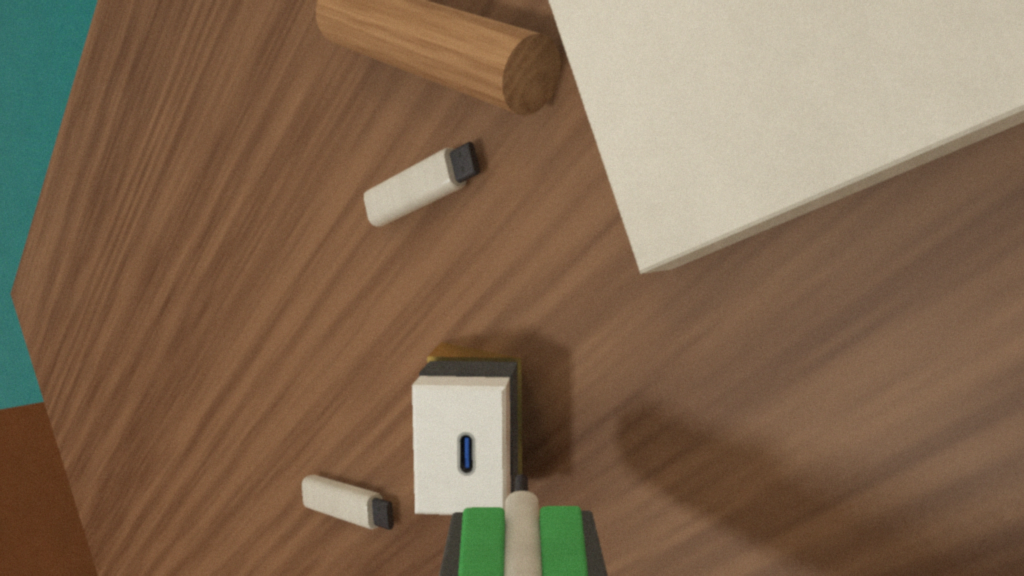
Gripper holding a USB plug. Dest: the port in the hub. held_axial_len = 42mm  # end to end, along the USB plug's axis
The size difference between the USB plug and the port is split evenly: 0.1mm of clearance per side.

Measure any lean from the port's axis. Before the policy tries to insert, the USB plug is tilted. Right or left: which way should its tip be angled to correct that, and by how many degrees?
Right, 9 degrees

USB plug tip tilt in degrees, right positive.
-9

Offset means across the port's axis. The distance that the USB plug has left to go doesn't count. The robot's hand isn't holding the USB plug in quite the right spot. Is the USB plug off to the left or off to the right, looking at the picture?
It's off to the right.

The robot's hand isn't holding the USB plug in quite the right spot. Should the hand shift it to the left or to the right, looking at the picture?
It should shift it to the left.

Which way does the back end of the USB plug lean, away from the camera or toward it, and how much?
Away from the camera, 10 degrees.
